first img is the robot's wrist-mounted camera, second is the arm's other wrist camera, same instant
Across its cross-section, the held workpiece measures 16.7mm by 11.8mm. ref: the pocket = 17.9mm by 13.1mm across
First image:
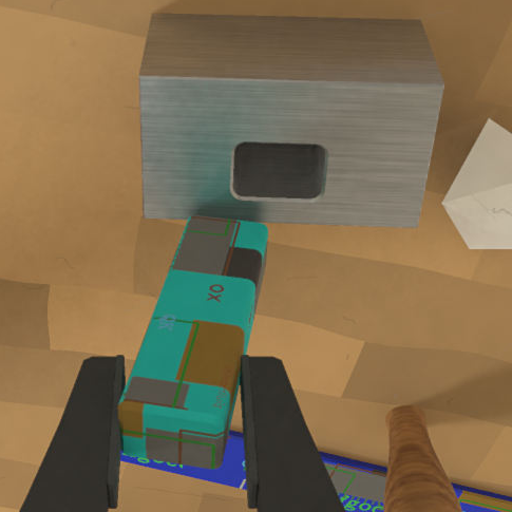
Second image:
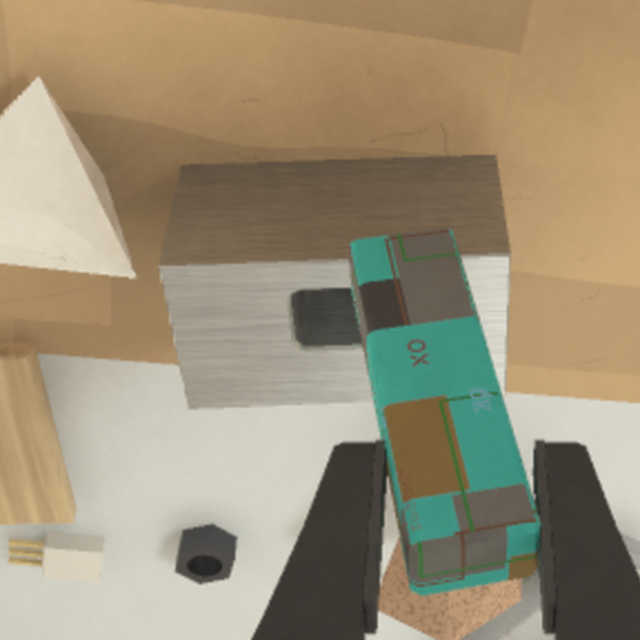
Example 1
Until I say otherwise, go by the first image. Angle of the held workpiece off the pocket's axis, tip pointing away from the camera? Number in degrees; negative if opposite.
+4
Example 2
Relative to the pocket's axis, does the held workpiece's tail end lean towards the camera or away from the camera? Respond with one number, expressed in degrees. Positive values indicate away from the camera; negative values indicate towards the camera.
-4
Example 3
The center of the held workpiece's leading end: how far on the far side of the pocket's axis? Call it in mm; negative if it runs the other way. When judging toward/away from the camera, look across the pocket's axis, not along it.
+15
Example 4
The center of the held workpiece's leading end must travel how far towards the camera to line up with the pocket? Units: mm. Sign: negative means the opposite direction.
+15
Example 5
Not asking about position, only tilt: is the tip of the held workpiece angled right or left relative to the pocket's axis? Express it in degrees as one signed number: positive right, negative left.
+8
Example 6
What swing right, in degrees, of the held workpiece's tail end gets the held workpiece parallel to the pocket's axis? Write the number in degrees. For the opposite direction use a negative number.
+8
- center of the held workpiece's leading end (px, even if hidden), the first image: (227, 240)
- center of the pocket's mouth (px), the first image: (278, 172)
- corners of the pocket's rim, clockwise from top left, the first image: (234, 143), (326, 146), (320, 200), (232, 197)
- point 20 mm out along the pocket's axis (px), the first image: (281, 233)
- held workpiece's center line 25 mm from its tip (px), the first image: (205, 314)
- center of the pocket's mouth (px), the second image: (346, 319)
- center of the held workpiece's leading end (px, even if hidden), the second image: (401, 257)
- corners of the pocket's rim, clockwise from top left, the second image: (289, 292), (398, 288), (400, 345), (296, 349)
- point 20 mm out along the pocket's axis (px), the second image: (344, 406)
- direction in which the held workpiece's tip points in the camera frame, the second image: [-0.20, -0.66, 0.72]
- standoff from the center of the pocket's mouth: 3 mm
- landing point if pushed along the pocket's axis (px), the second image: (400, 246)
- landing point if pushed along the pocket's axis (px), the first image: (227, 232)
